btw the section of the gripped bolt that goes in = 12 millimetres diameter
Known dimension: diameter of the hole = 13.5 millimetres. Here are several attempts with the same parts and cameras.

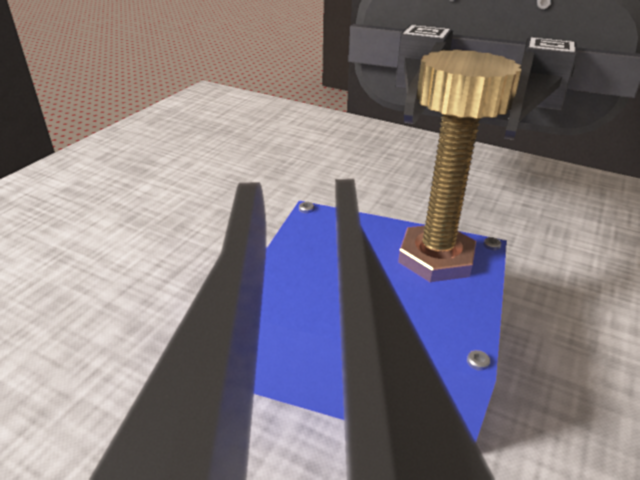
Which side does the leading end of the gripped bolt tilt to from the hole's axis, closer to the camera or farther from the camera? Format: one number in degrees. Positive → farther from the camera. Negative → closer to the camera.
-3

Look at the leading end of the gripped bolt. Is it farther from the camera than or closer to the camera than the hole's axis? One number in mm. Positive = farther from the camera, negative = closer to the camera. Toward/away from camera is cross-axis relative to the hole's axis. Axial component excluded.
-2.1

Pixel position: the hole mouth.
(438, 244)

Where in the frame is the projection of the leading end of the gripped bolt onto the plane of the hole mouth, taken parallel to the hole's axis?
(437, 247)

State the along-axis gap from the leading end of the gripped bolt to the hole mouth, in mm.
2.2

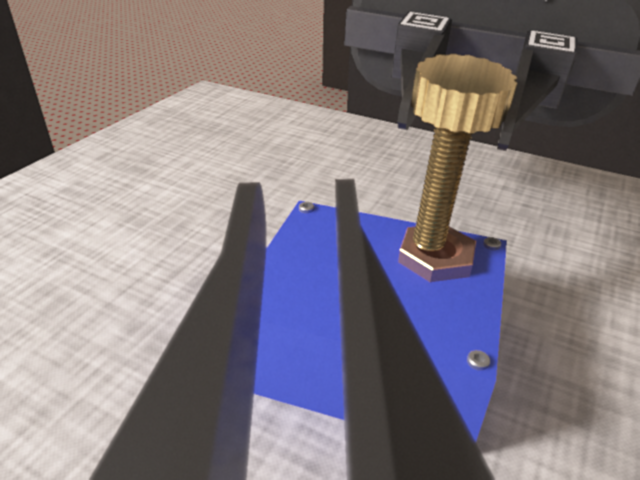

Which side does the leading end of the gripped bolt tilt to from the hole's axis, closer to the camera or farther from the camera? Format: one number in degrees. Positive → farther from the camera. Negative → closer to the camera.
+3

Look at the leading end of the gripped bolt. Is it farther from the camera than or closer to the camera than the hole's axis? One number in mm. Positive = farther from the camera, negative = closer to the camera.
+0.3

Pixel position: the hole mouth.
(438, 244)

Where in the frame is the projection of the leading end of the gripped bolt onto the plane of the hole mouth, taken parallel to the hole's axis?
(428, 242)

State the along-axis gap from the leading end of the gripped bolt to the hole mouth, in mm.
0.5
